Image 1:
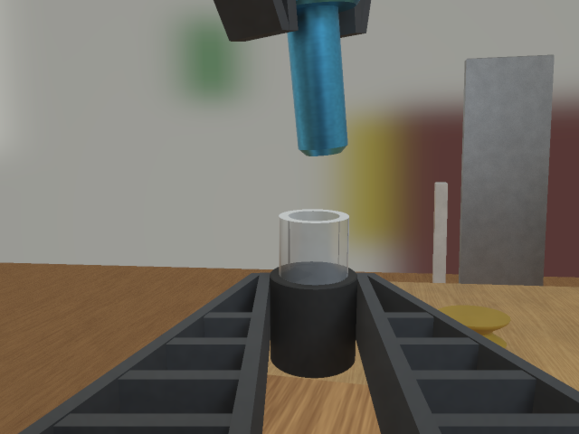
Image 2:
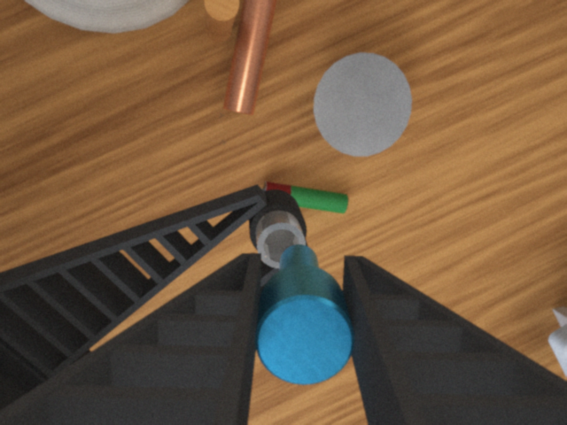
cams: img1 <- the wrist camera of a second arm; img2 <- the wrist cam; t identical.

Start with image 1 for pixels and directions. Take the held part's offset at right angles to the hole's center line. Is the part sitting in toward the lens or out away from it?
out

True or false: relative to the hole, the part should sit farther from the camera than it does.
False

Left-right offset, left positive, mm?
-1.4 mm

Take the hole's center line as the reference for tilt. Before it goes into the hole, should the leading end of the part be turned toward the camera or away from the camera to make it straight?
toward

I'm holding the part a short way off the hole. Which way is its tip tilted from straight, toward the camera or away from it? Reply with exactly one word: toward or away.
away

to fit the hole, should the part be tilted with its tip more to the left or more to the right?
left

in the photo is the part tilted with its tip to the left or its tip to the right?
right
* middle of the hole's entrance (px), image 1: (314, 215)
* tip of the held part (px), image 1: (323, 153)
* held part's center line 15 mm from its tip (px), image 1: (315, 53)
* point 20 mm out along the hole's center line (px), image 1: (315, 83)
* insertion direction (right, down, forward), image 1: [0.00, 0.98, 0.21]
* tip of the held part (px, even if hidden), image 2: (298, 260)
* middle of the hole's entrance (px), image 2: (281, 246)
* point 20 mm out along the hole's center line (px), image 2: (290, 284)
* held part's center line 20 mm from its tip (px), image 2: (301, 300)
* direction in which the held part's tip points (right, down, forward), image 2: [0.00, -0.25, 0.97]
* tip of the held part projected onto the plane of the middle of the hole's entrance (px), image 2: (293, 244)
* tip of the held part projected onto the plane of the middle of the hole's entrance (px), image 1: (322, 212)

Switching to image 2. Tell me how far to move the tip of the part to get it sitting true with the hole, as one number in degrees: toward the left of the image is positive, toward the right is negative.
4°

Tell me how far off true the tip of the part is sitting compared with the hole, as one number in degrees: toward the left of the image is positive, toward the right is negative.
-4°
